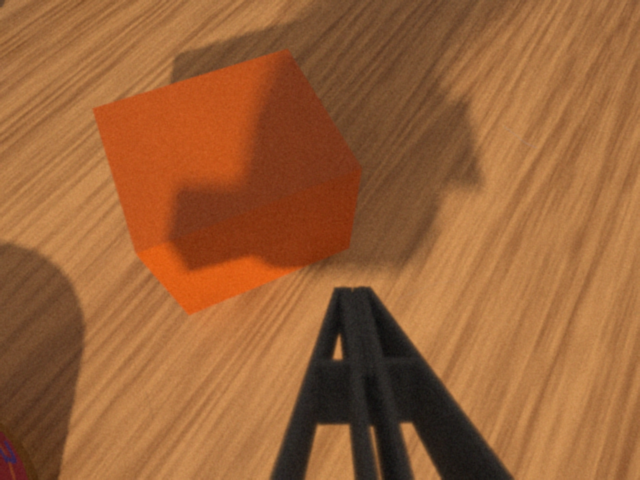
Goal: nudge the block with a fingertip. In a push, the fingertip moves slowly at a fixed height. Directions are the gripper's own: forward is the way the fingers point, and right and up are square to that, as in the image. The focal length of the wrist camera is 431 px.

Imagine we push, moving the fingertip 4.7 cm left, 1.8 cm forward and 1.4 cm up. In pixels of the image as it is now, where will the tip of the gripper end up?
[177, 233]

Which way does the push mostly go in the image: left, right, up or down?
left

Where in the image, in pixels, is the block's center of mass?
[236, 186]

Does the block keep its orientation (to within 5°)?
No.

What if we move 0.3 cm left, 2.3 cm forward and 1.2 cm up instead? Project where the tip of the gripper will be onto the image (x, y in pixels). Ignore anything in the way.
[334, 230]

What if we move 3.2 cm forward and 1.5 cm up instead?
[343, 212]

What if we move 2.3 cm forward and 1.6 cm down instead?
[344, 313]
